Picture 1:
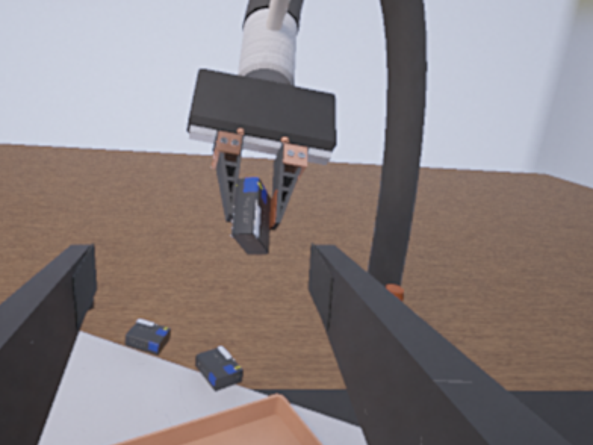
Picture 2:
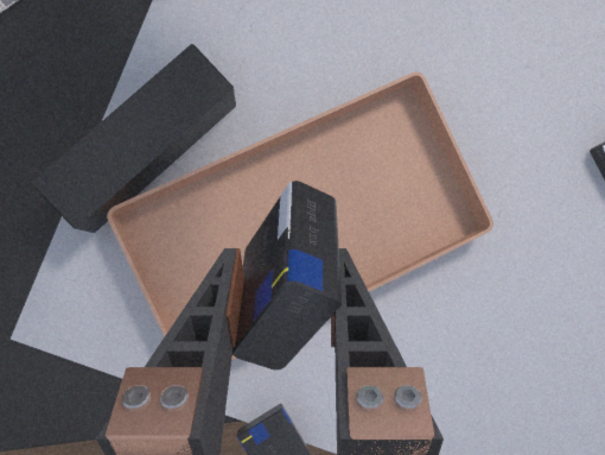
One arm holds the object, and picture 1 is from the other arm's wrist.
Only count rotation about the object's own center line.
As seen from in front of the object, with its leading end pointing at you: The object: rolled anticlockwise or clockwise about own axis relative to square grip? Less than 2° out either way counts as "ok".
Anticlockwise

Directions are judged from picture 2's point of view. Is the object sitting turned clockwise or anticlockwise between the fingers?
Clockwise

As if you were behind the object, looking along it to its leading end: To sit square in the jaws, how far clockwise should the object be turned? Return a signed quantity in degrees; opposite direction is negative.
-30.3
